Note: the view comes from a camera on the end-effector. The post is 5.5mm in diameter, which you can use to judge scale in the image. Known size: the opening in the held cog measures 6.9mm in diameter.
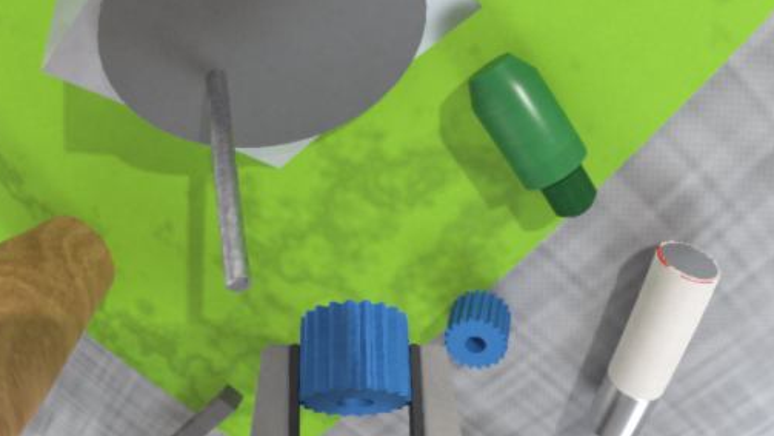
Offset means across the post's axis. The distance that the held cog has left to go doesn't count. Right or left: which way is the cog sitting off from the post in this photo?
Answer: right
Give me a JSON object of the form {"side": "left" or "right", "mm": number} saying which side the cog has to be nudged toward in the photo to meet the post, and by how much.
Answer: {"side": "left", "mm": 21}
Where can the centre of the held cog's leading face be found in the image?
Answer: (354, 321)
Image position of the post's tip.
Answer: (238, 287)
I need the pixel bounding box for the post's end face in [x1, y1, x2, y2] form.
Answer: [228, 281, 249, 292]
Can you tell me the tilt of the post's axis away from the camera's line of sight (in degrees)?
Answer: 62°
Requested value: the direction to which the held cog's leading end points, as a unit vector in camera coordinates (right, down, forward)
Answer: [0.00, -0.90, 0.43]
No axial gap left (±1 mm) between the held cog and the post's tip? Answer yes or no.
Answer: no
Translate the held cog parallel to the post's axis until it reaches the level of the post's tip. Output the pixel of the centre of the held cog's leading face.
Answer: (343, 270)
